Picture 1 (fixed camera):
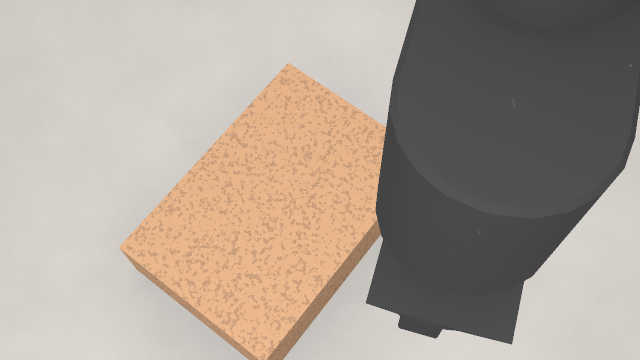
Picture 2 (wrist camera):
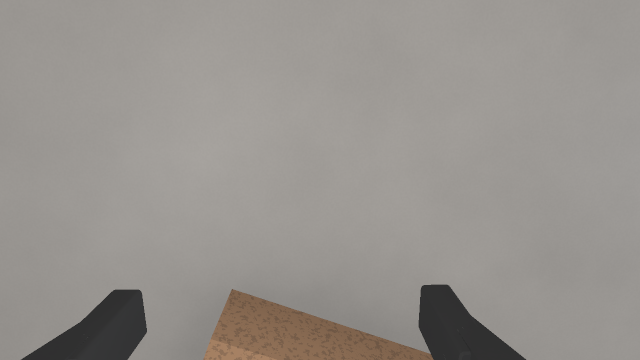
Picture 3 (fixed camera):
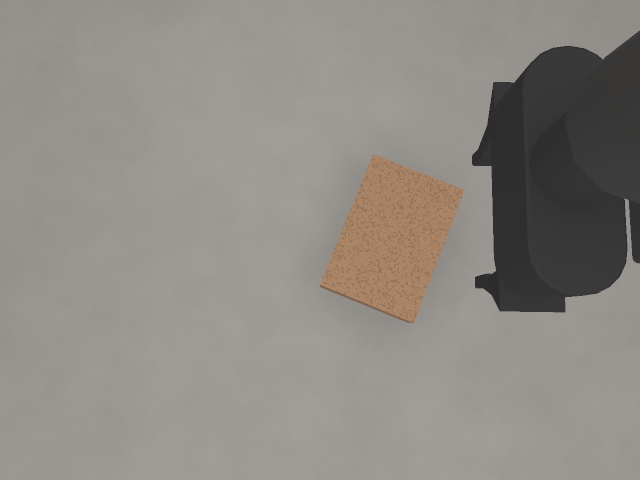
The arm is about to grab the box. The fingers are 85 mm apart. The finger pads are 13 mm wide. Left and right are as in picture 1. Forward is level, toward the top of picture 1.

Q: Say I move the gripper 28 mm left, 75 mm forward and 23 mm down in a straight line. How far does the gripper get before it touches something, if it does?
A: About 37 mm
